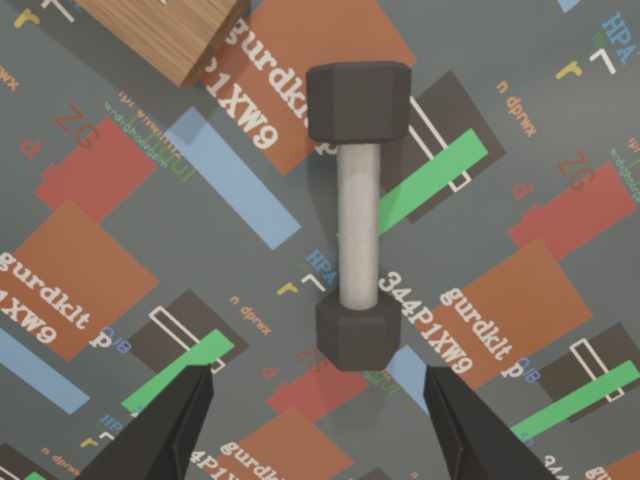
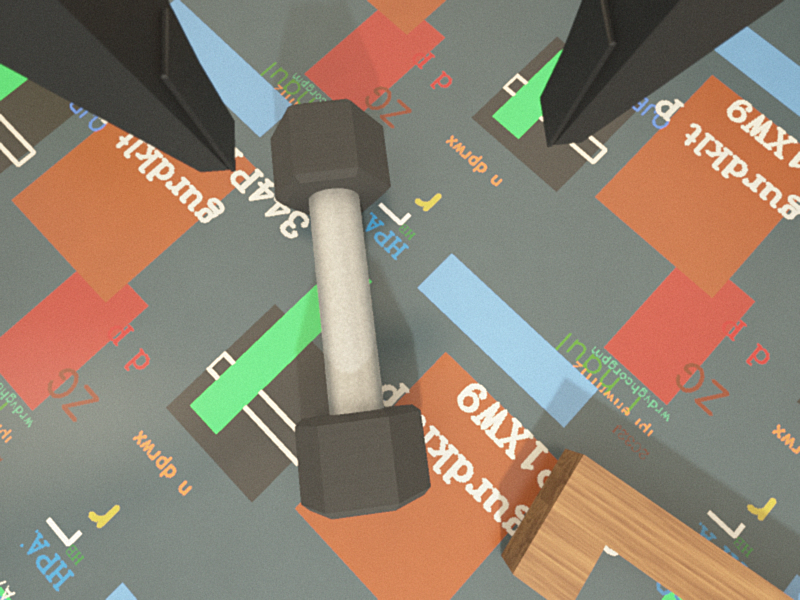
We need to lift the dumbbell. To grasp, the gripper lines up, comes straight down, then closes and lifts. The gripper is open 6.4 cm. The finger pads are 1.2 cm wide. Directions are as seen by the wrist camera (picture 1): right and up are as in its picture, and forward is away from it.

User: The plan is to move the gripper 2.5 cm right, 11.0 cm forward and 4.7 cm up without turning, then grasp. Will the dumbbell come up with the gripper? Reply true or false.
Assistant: false

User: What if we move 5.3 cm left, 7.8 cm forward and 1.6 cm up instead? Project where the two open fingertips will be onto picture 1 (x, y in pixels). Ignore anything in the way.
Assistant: (150, 291) and (277, 292)

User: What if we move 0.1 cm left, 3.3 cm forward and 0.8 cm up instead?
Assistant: (233, 328) and (398, 329)

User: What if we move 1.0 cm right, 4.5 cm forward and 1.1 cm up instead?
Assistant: (266, 314) and (419, 315)

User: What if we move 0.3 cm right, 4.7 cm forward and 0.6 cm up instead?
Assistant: (250, 325) and (401, 326)

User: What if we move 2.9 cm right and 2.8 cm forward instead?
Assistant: (309, 353) and (480, 354)

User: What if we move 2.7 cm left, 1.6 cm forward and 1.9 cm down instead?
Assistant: (147, 417) and (334, 418)

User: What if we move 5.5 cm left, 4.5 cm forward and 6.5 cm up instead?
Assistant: (110, 184) and (263, 185)

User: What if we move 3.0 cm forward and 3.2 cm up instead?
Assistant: (234, 265) and (403, 266)
